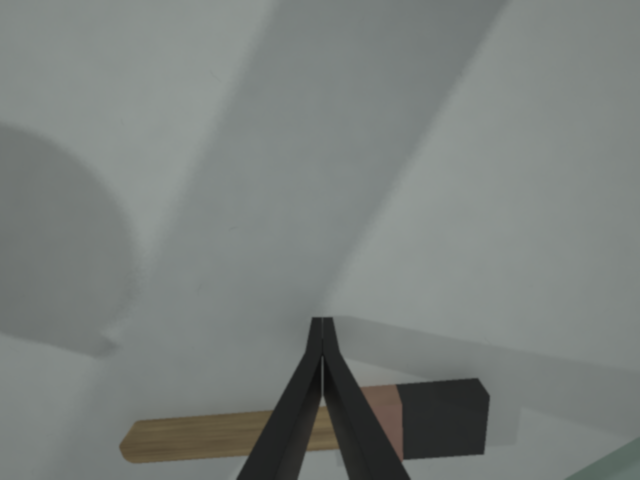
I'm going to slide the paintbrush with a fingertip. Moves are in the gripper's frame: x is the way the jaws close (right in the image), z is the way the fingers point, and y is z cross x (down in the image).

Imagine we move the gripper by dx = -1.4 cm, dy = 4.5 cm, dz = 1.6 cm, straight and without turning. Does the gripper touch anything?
Yes.

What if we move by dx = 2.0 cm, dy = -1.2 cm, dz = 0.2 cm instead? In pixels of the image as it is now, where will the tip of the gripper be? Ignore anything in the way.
(361, 312)

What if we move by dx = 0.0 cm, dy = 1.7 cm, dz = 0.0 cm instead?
(322, 364)
